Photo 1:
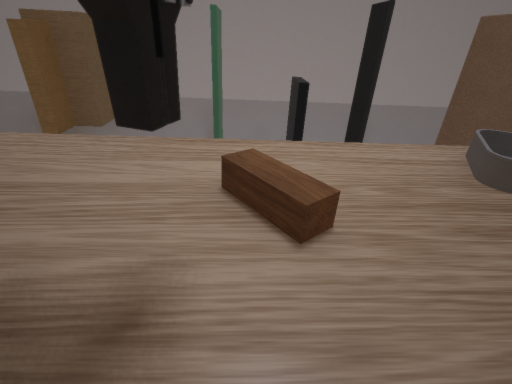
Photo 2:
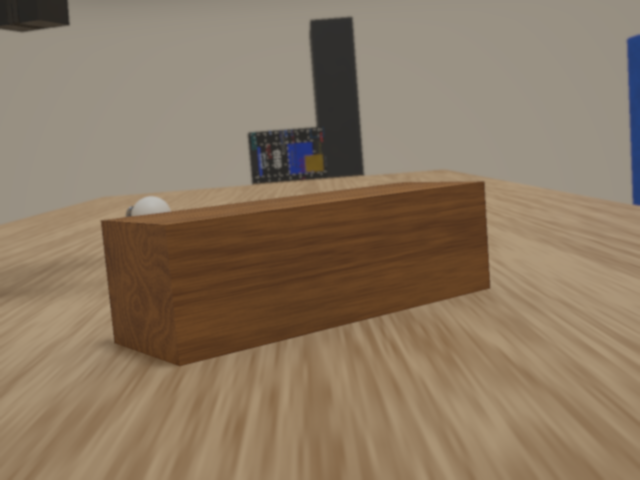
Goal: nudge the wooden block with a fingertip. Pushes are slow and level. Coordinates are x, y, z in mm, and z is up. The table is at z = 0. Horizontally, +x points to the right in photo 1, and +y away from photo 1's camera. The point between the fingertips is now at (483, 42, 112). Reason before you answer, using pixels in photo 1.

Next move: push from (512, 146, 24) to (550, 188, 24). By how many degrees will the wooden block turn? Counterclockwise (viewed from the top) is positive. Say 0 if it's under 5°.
Center of mass: (273, 188)
Path: (227, 184) to (265, 168)
Looking along the push, its line passes 30 mm left of the center of mass.
Pushing on the left turns it clockwise.
Answer: -42
